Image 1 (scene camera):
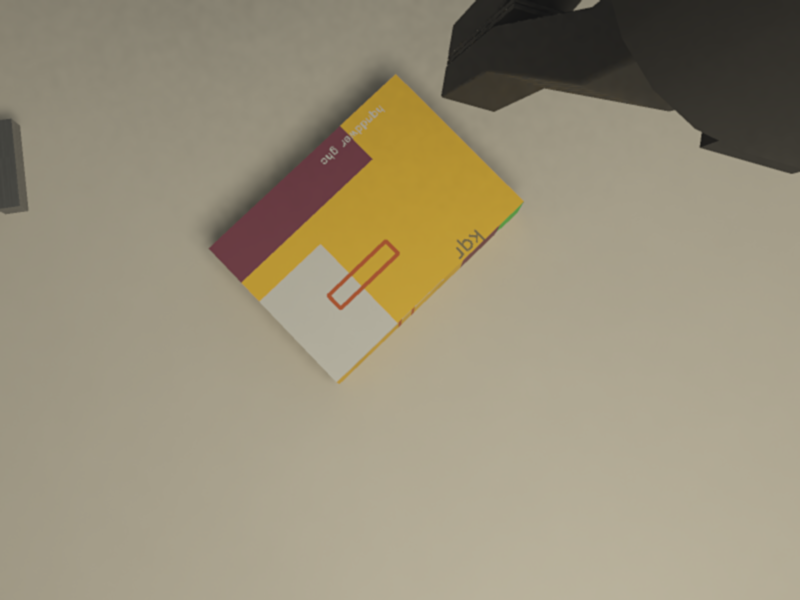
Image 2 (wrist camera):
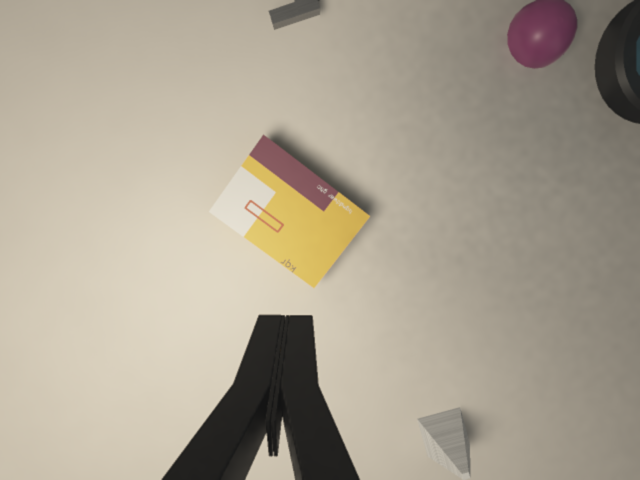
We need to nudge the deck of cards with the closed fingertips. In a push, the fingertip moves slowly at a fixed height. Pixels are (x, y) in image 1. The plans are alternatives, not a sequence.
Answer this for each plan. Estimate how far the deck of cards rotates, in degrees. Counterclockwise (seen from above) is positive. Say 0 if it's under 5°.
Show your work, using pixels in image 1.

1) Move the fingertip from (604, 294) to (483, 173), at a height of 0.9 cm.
Center of mass: (367, 230)
Looking along the push, its line passes 4.6 cm right of the center of mass.
Pushing on the right turns it counterclockwise.
Answer: 19

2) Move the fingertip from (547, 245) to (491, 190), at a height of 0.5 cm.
Center of mass: (367, 230)
Looking along the push, its line passes 4.5 cm right of the center of mass.
Pushing on the right turns it counterclockwise.
Answer: 15

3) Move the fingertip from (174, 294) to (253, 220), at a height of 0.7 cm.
Center of mass: (367, 230)
Looking along the push, its line passes 3.2 cm left of the center of mass.
Pushing on the left turns it clockwise.
Answer: -20
